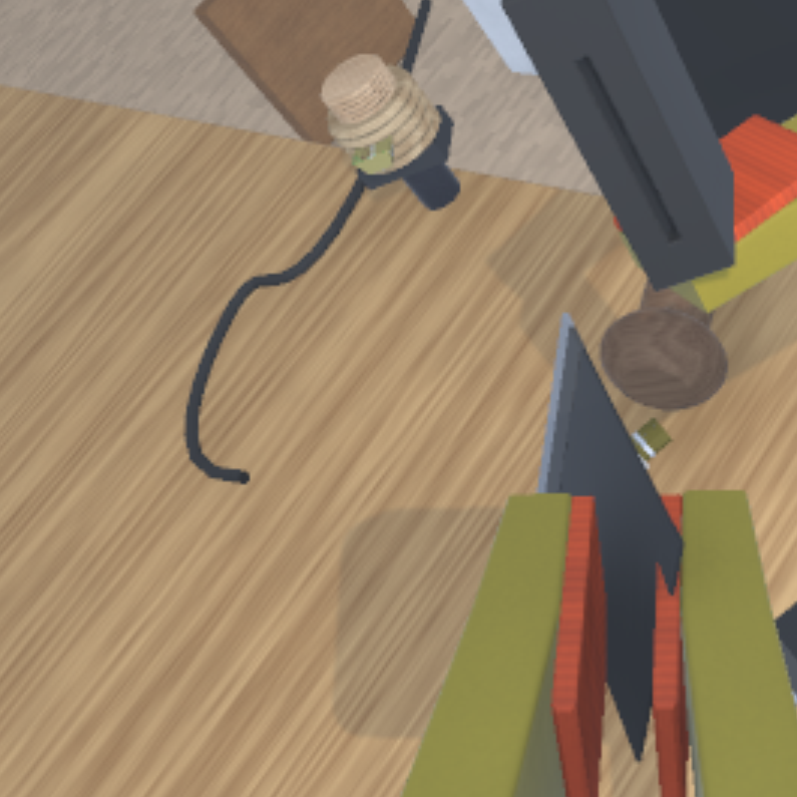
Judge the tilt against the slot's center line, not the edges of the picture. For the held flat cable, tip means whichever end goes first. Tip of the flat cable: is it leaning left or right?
Left.
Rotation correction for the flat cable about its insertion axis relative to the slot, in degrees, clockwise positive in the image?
-35
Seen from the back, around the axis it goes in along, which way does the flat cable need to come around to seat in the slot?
Counterclockwise
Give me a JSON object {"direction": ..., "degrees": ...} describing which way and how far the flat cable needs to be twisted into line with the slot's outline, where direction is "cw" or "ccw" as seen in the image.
{"direction": "ccw", "degrees": 35}
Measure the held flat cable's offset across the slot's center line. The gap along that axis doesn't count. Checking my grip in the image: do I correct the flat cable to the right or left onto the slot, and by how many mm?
Right, 6.4 mm
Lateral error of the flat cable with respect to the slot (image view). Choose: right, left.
Left
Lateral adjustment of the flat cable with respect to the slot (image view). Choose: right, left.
Right
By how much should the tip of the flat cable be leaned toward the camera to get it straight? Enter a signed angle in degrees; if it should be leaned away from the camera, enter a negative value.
14°
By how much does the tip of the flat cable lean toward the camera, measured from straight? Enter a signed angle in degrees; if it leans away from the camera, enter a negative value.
-14°
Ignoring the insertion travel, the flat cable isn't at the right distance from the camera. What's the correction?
Bring it closer to the camera.
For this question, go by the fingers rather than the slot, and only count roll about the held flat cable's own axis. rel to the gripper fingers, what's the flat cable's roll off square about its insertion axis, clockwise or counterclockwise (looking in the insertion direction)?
clockwise
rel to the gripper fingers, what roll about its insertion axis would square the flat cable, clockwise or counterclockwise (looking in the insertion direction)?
counterclockwise
